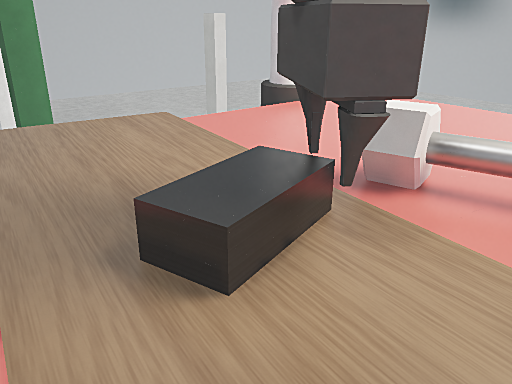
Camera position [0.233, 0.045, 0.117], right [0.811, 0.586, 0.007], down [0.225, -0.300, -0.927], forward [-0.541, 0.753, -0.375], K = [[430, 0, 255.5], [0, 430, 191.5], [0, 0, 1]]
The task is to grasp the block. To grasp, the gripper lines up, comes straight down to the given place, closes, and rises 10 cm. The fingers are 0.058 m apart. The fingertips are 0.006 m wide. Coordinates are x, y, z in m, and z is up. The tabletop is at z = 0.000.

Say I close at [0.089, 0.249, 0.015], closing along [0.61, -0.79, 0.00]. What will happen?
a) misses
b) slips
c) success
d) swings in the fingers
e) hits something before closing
e
